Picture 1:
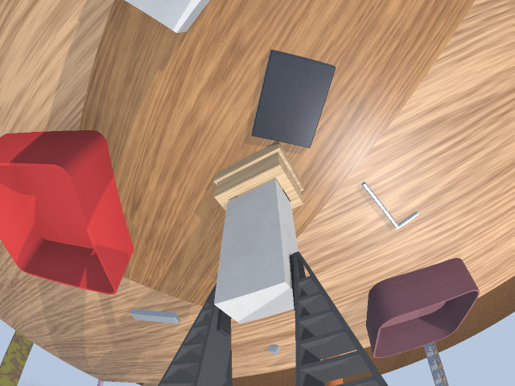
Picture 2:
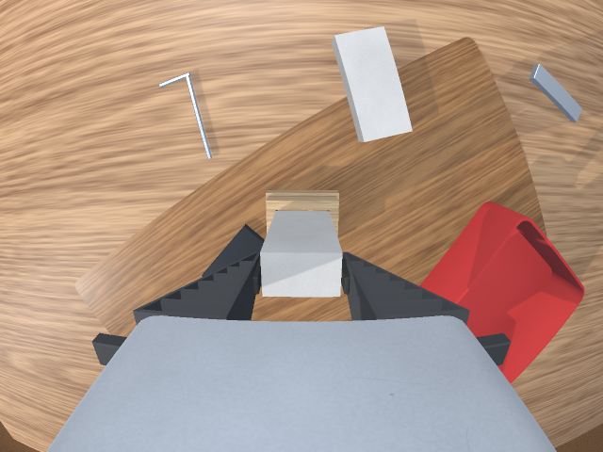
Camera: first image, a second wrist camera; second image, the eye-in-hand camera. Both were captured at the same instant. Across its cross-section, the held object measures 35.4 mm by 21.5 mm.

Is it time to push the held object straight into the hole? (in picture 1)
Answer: Yes. It's lined up and straight, so guide it straight in.
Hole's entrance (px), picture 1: (259, 200)
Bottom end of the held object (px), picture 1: (259, 202)
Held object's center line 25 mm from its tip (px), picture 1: (259, 228)
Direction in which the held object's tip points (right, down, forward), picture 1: [0.00, -0.57, 0.82]
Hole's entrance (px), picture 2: (302, 225)
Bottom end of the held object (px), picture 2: (302, 226)
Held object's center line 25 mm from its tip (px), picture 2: (302, 238)
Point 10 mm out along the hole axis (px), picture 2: (302, 230)
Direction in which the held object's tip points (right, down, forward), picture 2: [0.01, -0.28, 0.96]
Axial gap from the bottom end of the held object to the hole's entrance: 2.4 mm
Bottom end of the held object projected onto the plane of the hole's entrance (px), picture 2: (302, 225)
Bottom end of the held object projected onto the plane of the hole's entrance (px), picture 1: (259, 200)
